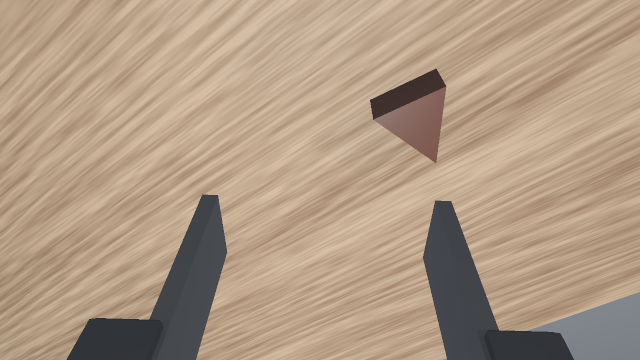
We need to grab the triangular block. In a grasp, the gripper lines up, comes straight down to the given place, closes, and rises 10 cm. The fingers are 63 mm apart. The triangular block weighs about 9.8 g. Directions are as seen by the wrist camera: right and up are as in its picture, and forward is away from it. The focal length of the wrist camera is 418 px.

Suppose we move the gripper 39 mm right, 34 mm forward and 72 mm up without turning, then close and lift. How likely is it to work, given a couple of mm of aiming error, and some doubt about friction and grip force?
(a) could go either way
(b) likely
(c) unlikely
c
